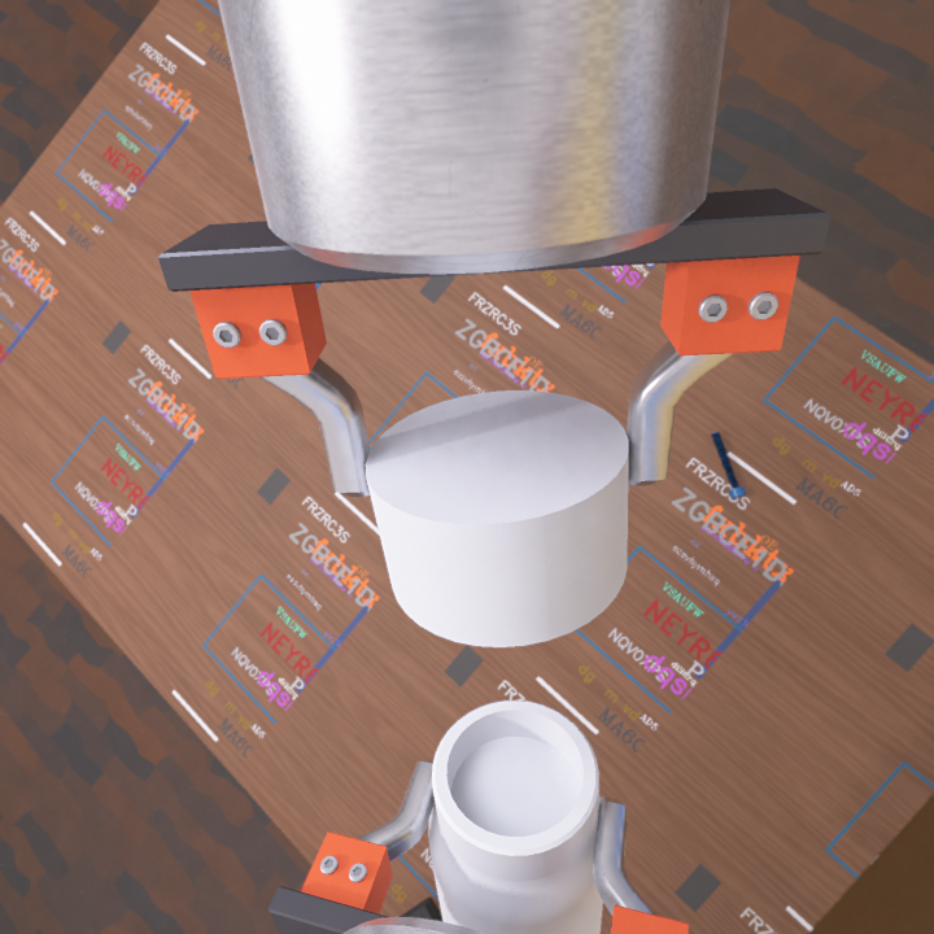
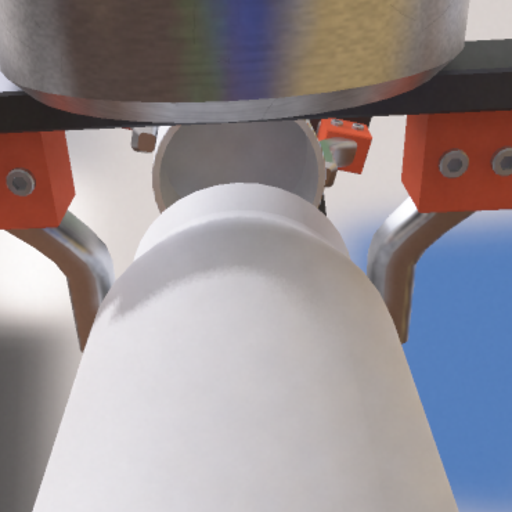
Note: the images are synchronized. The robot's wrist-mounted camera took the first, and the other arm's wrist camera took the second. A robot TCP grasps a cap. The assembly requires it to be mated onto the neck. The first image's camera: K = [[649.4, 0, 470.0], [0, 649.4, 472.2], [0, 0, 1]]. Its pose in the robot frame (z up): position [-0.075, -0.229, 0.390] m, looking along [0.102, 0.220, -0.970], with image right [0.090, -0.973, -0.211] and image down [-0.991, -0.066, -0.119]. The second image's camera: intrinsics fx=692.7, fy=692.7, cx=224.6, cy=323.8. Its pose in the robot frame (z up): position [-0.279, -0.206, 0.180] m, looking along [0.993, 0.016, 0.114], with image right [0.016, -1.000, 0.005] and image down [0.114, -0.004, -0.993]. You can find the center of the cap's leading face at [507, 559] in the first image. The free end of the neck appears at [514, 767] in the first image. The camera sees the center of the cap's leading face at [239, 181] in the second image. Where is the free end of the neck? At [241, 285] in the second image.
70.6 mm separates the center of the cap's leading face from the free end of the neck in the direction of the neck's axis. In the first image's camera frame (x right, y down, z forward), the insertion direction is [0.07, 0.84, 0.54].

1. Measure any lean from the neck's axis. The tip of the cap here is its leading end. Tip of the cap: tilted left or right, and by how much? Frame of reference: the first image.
Right by 2.9°
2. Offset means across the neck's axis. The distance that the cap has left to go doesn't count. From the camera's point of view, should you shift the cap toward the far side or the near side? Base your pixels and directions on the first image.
The near side
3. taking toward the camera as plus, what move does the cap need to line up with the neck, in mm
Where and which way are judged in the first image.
+4.9 mm
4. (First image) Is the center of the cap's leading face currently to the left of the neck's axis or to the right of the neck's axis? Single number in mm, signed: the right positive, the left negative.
0.6
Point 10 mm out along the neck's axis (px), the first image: [513, 745]
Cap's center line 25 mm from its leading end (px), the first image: [496, 464]
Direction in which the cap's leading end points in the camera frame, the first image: [0.11, 0.85, 0.52]
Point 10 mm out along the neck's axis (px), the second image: [241, 262]
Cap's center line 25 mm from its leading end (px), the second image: [235, 153]
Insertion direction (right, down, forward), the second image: [-0.02, 0.55, -0.84]
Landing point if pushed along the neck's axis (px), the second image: [239, 304]
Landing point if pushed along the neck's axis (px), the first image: [515, 751]
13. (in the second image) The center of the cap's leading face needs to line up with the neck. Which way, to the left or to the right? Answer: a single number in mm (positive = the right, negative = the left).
0.5
